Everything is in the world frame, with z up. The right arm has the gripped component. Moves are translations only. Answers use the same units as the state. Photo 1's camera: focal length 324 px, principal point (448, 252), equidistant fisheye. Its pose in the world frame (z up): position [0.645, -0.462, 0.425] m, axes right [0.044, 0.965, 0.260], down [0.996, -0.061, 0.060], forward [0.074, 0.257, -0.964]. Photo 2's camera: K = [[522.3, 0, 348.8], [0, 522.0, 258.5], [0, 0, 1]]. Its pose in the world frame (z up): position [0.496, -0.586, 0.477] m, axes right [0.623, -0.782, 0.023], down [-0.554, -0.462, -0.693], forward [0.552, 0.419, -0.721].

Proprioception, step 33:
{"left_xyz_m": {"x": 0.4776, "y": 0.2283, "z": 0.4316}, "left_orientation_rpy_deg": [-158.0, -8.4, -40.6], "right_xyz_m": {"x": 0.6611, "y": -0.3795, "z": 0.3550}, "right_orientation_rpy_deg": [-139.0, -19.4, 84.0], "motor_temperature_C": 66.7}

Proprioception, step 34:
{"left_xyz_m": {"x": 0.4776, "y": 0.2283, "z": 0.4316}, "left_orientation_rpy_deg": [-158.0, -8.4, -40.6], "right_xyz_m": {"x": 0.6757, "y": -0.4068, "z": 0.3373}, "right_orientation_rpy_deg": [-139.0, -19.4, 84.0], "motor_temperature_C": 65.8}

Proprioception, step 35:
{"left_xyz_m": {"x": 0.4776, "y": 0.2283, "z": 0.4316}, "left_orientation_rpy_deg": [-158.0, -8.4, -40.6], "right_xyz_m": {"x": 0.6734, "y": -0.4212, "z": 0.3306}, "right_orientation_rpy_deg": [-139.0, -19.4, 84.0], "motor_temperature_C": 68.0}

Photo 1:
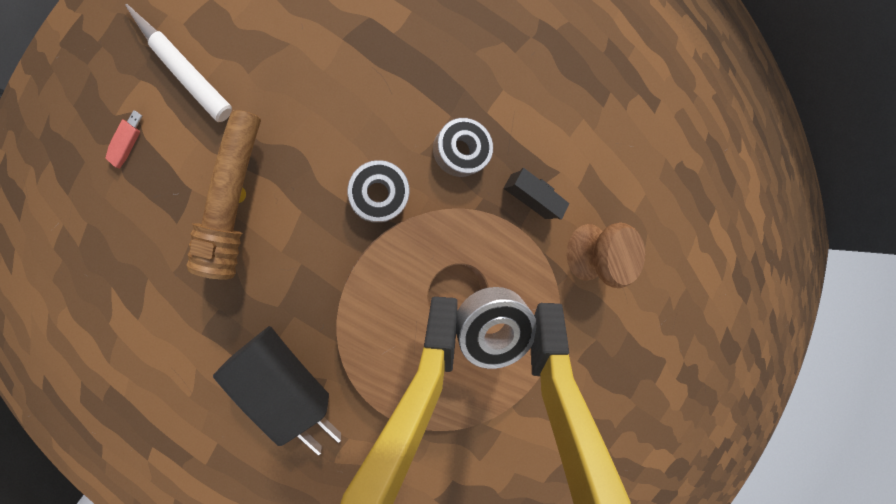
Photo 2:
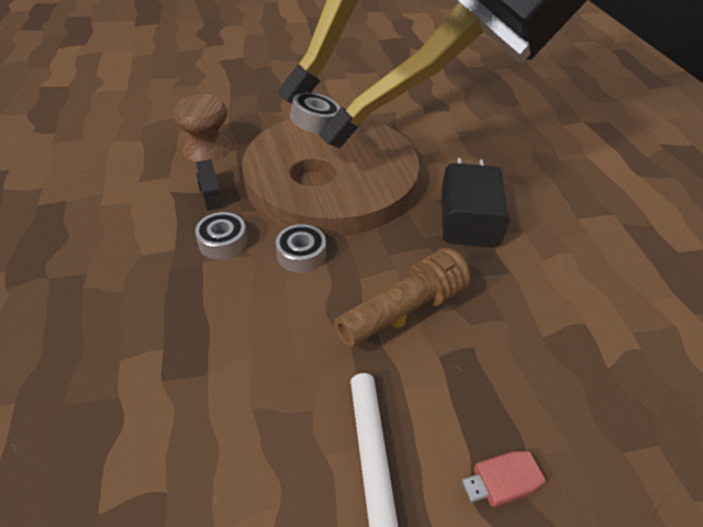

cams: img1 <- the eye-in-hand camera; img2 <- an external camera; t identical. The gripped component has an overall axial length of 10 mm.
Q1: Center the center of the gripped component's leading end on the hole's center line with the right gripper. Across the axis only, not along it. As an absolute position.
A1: {"x": 0.6701, "y": -0.4232, "z": 0.3306}
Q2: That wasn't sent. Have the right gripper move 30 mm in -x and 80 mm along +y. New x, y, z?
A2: {"x": 0.6434, "y": -0.3412, "z": 0.3306}
